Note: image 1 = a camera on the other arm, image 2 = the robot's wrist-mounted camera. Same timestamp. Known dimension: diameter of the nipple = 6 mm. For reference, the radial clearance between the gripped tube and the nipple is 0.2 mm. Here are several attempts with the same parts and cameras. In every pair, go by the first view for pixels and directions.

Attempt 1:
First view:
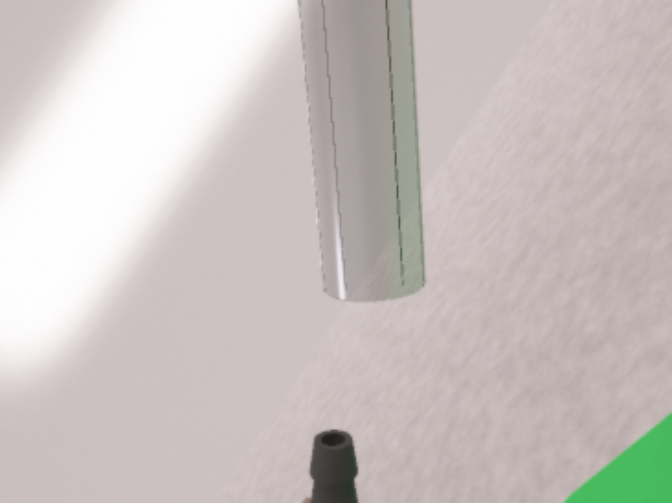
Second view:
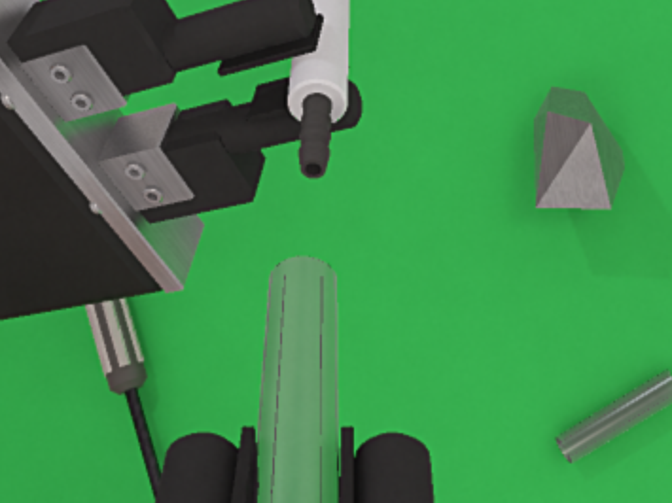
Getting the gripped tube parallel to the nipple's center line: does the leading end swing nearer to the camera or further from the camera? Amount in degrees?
Further, 4°

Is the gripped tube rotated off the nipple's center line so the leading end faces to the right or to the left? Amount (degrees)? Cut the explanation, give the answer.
Right, 4°

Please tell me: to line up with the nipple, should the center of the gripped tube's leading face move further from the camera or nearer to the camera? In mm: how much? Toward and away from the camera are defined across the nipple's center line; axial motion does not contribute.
Further, 3.3 mm
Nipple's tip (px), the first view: [333, 439]
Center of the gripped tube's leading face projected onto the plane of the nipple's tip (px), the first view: [374, 453]
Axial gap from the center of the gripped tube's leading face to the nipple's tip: 20.8 mm

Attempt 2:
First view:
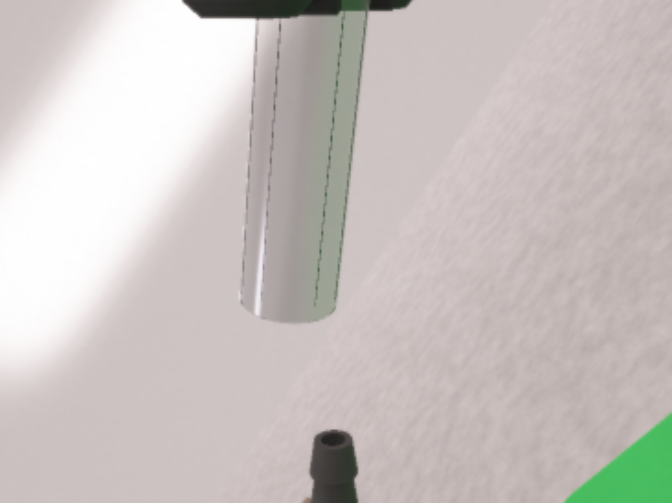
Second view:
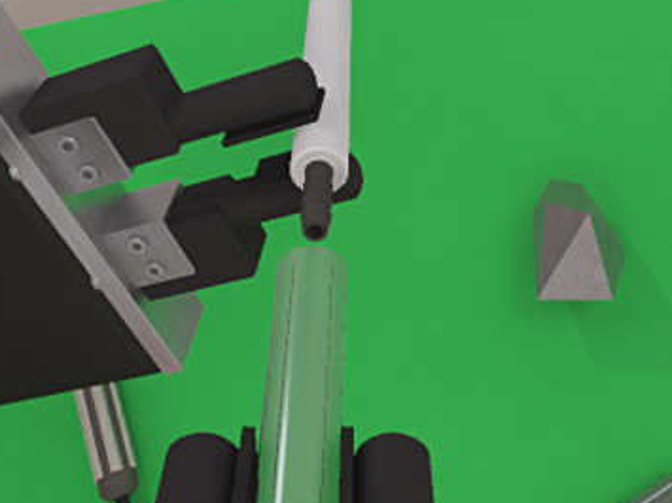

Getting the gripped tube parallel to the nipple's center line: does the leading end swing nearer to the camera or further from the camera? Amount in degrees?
Nearer, 4°

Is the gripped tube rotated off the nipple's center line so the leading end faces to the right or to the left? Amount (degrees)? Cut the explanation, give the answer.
Left, 6°

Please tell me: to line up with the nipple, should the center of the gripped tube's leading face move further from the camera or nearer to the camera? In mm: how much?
Nearer, 3.1 mm
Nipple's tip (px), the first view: [333, 439]
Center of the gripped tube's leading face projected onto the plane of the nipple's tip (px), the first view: [292, 428]
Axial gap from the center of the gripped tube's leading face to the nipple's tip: 16.6 mm

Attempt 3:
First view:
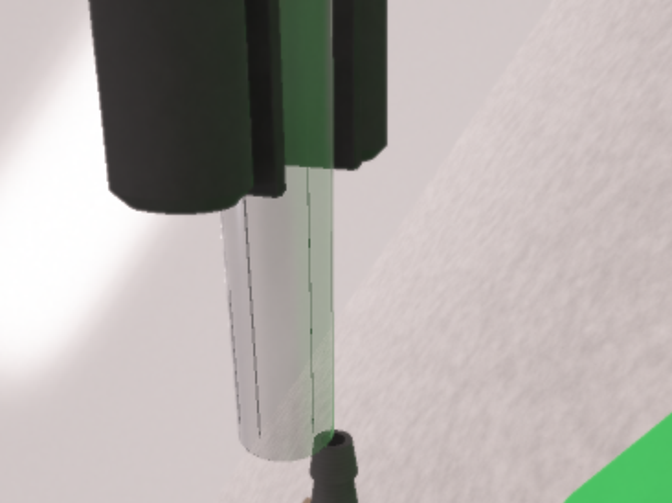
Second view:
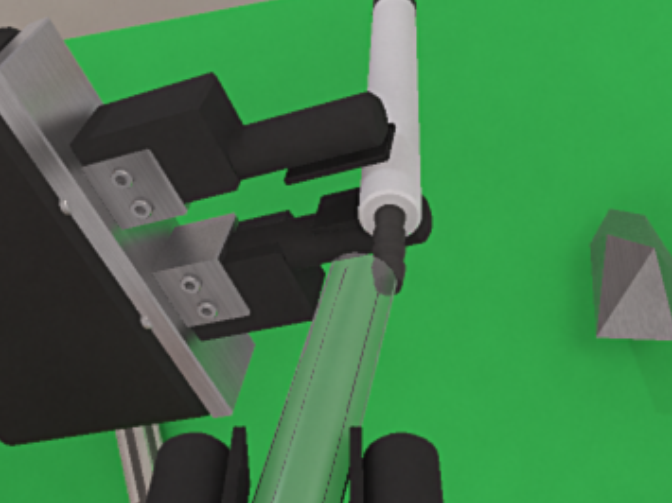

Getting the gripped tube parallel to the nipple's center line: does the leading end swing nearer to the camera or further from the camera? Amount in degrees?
Nearer, 11°

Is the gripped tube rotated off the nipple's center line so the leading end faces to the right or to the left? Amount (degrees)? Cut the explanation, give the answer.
0°

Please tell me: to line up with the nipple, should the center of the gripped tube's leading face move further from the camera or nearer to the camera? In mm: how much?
Further, 1.7 mm
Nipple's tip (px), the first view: [333, 439]
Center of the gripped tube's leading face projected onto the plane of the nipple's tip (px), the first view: [287, 449]
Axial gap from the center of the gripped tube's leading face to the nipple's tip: 2.5 mm

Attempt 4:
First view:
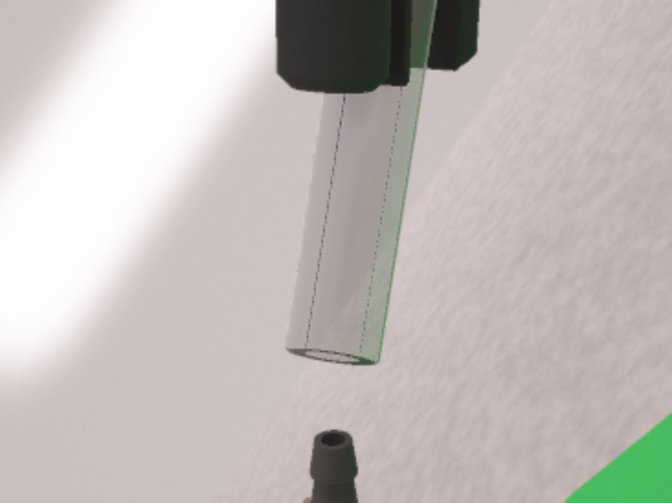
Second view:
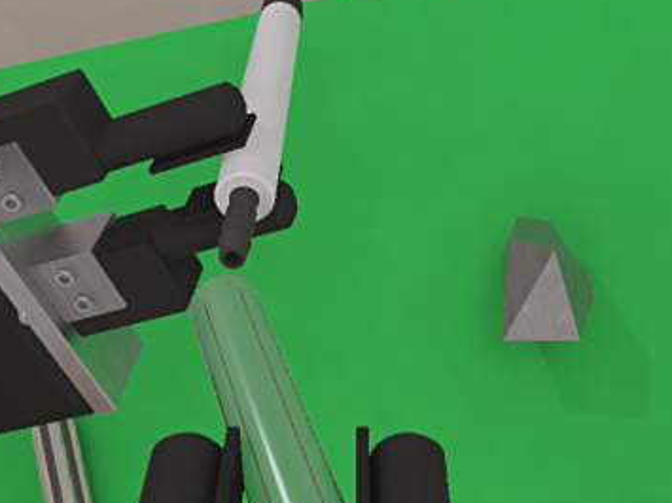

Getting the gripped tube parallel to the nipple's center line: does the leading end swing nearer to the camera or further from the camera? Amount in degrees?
Further, 18°

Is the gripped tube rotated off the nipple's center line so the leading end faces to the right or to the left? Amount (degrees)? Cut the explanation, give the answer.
Left, 10°

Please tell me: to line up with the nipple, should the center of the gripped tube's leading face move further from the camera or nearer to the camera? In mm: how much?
Further, 0.1 mm
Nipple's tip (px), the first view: [333, 439]
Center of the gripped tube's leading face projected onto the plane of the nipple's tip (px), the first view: [333, 440]
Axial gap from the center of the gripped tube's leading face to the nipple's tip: 11.0 mm
